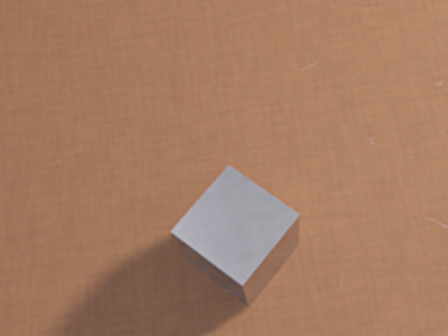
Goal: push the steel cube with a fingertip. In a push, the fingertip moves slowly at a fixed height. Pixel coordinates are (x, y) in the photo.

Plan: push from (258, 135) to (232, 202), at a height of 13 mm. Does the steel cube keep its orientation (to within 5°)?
No
